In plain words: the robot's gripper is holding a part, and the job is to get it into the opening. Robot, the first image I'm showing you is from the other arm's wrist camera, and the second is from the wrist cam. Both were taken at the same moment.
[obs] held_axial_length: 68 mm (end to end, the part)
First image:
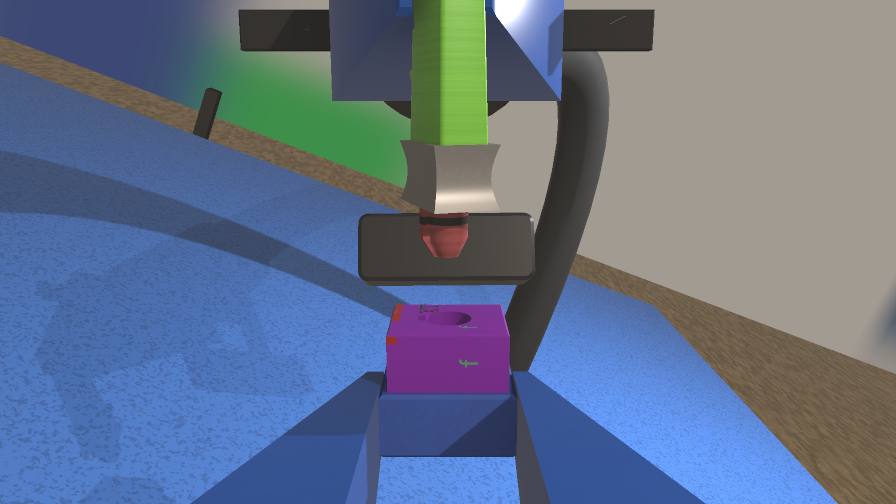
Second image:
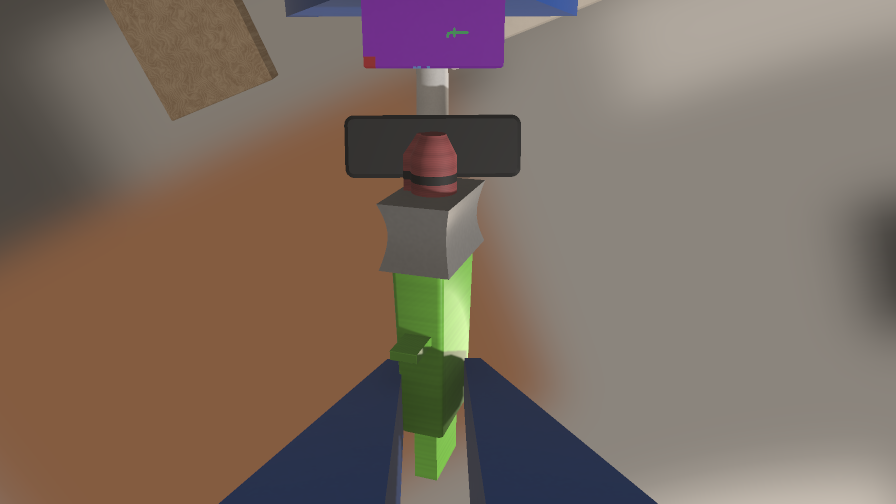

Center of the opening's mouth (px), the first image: (447, 318)
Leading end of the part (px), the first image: (447, 255)
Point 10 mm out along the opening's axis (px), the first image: (447, 268)
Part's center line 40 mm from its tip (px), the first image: (447, 49)
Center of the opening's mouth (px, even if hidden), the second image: (433, 63)
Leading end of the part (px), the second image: (433, 133)
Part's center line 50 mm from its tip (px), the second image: (435, 383)
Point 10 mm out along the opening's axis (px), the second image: (434, 120)
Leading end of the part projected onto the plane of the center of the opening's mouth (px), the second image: (432, 65)
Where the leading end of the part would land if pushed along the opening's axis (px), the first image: (447, 310)

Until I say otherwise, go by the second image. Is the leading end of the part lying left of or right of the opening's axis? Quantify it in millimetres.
Left, 0.1 mm

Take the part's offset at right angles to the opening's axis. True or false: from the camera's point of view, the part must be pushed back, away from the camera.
True

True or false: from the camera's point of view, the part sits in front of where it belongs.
True

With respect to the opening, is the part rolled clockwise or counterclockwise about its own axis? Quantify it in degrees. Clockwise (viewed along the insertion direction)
Counterclockwise, 20 degrees
